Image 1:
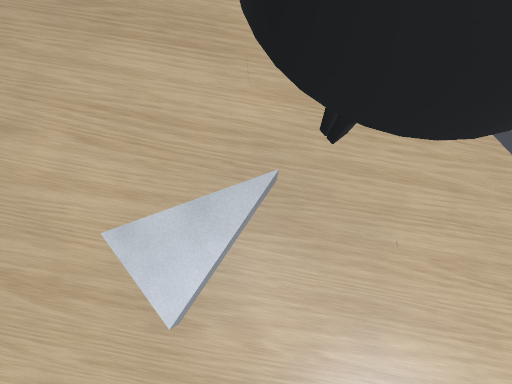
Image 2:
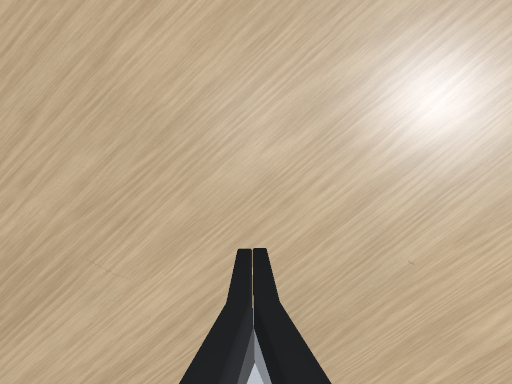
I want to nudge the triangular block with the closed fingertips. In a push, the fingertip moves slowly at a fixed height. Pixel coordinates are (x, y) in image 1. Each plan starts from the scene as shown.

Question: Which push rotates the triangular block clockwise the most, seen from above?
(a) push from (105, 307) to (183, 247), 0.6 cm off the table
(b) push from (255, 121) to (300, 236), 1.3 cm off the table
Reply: (b)

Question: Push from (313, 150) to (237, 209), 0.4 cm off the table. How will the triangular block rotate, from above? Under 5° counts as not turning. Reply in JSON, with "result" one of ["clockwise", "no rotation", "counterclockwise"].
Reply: {"result": "no rotation"}

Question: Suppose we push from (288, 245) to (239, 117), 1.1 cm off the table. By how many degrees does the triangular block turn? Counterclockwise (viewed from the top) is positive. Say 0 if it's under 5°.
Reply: 26

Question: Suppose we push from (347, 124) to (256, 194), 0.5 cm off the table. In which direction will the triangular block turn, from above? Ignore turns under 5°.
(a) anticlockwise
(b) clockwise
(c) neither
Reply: c

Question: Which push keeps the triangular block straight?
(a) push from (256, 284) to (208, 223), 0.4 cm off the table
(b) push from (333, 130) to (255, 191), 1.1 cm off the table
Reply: (b)
